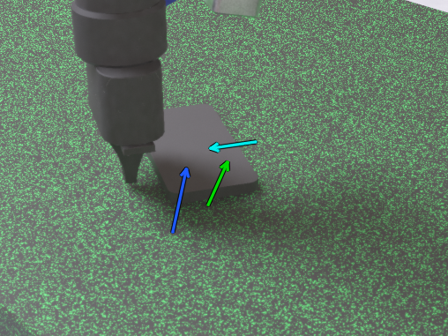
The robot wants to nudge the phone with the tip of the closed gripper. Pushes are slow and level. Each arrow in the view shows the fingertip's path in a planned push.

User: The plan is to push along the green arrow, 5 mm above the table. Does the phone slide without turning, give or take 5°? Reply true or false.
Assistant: false
